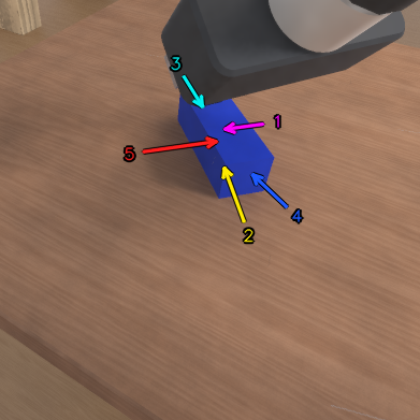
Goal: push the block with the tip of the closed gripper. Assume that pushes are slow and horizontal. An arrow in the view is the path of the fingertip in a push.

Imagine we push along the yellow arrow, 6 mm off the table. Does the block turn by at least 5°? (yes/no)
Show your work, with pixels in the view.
The push goes from [243, 221] to [224, 168].
In the view, it goes mostly up.
The center of mass is at [219, 136]. Projected to the push's height, it's at [217, 147].
The push's line passes through the center of mass.
Pushing up, through the center of mass, slides it with almost no turn.
Answer: no
